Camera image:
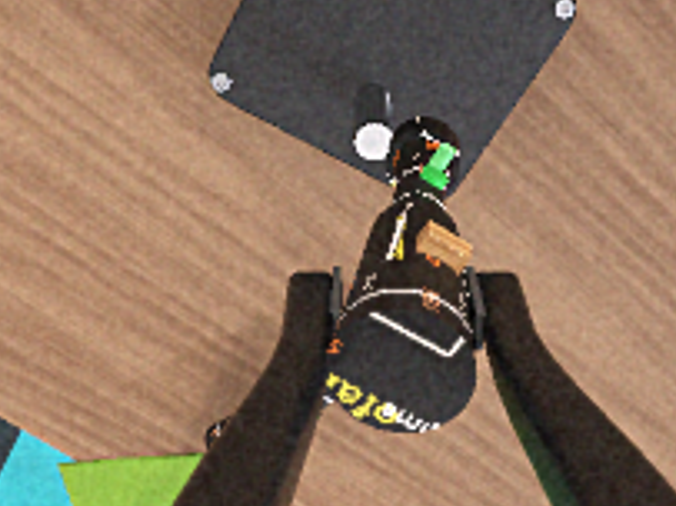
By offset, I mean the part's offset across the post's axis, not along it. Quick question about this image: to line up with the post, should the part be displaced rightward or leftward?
It should be displaced leftward.
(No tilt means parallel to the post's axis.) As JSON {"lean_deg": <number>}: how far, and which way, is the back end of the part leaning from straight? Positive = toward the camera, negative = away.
{"lean_deg": 3}
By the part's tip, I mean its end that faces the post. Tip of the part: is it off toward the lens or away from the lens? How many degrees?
Away from the lens, 3°
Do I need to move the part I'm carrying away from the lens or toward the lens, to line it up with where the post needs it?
I need to move it away from the lens.
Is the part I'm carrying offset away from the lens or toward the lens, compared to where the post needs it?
It's offset toward the lens.
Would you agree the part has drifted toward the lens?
Yes
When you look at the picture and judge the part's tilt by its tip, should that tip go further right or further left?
The tip should go further left.
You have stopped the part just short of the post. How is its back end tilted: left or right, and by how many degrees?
Left, 6°
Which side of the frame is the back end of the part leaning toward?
Left
